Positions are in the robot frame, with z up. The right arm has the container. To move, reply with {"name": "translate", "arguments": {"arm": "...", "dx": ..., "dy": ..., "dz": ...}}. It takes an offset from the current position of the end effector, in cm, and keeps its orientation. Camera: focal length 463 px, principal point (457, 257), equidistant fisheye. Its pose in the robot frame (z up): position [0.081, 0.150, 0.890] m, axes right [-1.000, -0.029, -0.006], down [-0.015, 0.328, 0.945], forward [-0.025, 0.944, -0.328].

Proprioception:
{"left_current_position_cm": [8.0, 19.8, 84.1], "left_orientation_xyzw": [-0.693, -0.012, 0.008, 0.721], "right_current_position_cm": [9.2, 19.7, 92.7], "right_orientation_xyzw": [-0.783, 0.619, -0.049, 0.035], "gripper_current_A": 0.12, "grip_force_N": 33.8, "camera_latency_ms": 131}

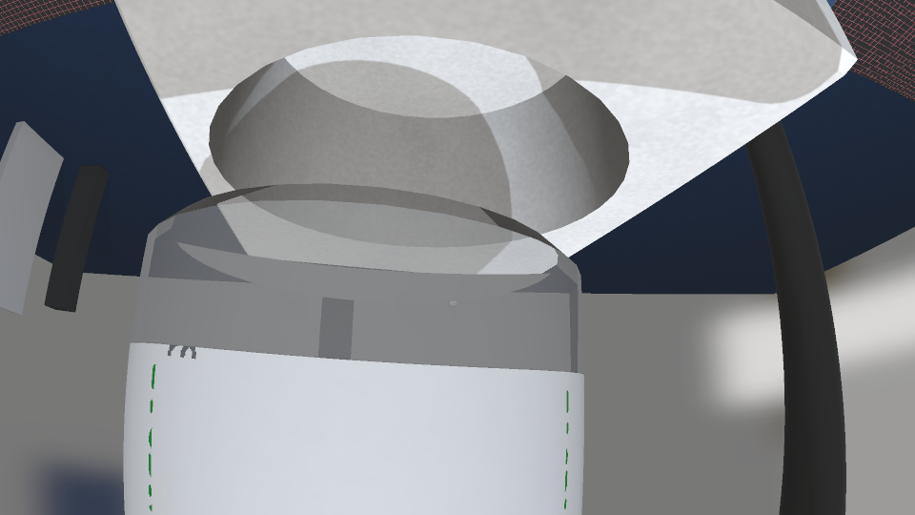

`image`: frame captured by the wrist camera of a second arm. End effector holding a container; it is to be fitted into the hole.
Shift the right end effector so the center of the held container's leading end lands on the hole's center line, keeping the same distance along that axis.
{"name": "translate", "arguments": {"arm": "right", "dx": -0.5, "dy": 0.0, "dz": 0.0}}

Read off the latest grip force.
33.8 N
